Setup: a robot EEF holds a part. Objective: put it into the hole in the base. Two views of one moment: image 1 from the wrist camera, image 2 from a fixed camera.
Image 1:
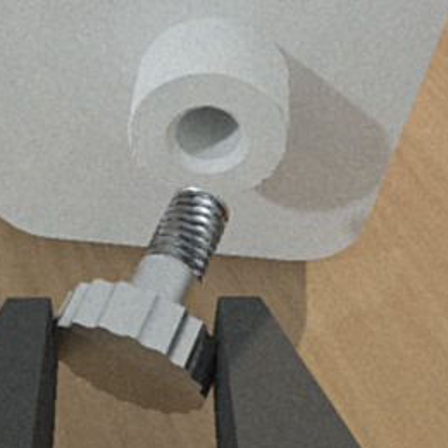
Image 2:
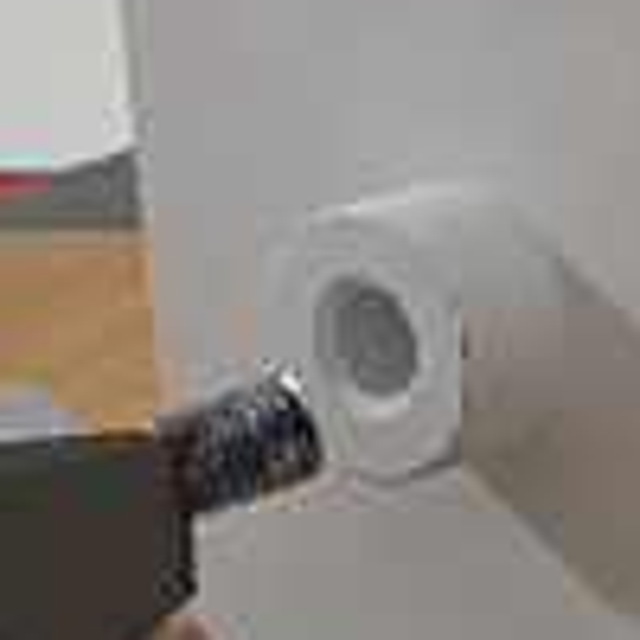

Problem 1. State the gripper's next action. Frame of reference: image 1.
Swing the part's rear end 15.8 degrees right and 6.8 degrees toward the camera, pivoting on its tip. Shift the part 5 mm toward the camera. Then guide it straight in.
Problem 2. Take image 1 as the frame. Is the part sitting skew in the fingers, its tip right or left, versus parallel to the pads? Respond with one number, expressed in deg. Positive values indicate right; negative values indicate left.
23.0
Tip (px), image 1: (201, 206)
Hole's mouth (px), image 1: (207, 140)
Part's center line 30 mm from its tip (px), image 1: (127, 366)
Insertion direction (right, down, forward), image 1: [0.11, -0.83, 0.54]
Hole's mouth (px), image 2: (364, 347)
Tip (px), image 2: (298, 426)
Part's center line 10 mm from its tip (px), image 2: (199, 460)
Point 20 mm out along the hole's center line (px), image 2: (201, 396)
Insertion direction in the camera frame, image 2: [0.73, -0.24, 0.64]
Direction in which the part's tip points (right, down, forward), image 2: [0.87, -0.31, 0.39]
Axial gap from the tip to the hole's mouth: 9 mm
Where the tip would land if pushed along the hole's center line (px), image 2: (370, 403)
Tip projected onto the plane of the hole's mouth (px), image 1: (205, 166)
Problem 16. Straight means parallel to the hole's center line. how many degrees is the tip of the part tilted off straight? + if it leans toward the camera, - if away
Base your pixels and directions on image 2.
+17.1°
